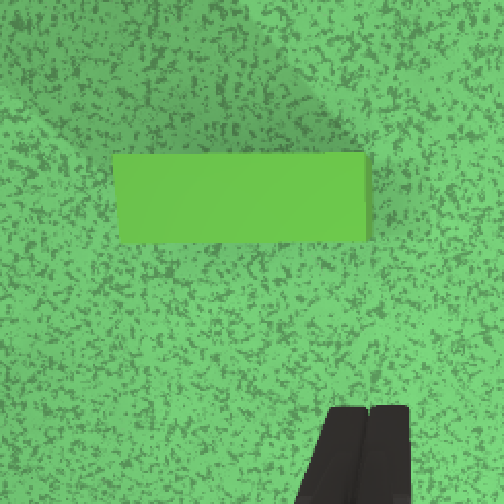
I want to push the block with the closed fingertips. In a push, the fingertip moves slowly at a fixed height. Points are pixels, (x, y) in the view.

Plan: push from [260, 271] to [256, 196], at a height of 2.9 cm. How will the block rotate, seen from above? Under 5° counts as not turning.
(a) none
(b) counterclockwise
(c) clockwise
a
